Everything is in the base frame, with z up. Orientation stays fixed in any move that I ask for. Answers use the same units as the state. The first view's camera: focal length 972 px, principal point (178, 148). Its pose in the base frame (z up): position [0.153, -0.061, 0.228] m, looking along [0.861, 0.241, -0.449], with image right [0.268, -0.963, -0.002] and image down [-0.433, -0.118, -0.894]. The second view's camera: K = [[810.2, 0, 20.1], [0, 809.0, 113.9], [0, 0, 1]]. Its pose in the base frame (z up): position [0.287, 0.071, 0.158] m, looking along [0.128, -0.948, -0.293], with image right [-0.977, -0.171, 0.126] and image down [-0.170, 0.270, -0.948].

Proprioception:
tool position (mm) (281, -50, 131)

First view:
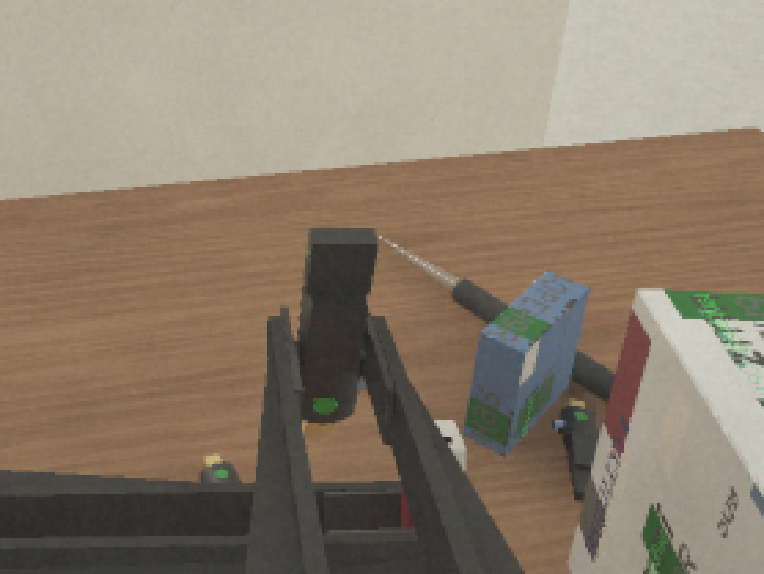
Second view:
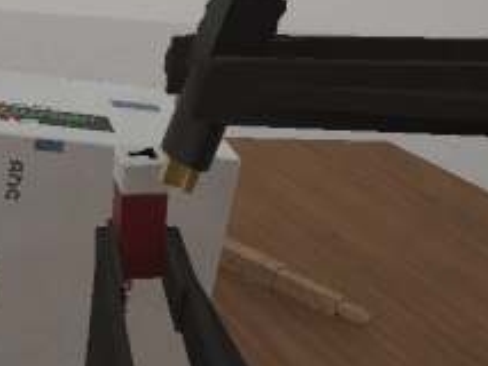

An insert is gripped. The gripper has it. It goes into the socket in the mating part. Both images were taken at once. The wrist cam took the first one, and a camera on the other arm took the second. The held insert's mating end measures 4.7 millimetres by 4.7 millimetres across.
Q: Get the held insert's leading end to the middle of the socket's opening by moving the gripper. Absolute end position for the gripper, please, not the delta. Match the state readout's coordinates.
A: (286, -69, 129)
